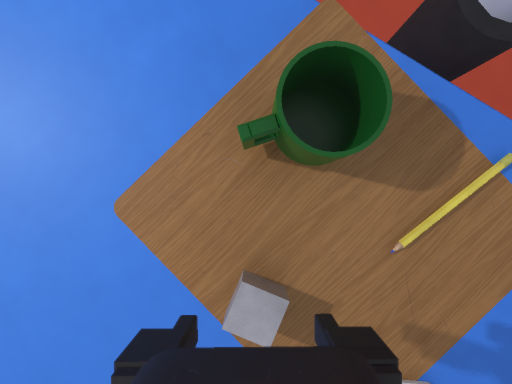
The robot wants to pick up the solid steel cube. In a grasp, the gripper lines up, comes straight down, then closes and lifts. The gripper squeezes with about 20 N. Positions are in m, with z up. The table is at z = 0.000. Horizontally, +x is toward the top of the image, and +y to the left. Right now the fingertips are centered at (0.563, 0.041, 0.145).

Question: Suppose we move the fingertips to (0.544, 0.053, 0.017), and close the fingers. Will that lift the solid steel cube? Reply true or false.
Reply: false

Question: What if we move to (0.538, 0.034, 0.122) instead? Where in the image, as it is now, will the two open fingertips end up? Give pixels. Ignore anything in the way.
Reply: (219, 358) and (321, 357)

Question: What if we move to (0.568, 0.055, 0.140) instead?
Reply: (171, 312) and (284, 311)

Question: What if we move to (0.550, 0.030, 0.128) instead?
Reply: (225, 340) and (330, 339)

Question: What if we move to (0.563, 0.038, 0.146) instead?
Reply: (204, 328) and (321, 327)
